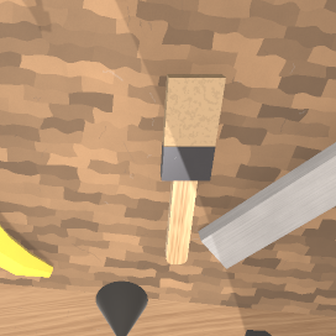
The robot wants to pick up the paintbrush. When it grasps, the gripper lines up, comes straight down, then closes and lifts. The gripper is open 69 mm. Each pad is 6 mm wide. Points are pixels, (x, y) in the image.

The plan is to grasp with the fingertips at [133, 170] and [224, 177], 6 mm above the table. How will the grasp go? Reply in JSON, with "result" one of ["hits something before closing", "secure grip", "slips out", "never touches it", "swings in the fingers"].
{"result": "secure grip"}
